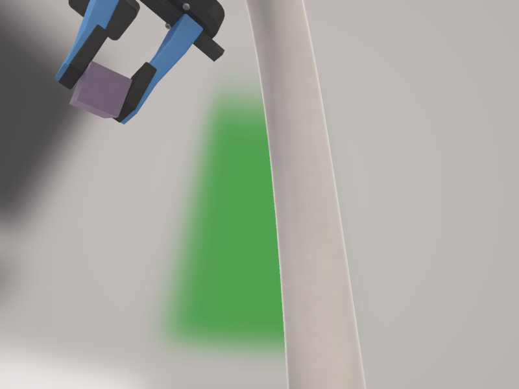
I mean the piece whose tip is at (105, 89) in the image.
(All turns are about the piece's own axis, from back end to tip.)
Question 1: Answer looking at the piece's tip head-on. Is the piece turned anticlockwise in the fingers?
yes
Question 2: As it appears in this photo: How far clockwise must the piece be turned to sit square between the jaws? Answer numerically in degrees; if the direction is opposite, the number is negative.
12
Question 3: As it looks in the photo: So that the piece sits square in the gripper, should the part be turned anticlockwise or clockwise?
clockwise
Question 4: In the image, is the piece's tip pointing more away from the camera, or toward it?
toward
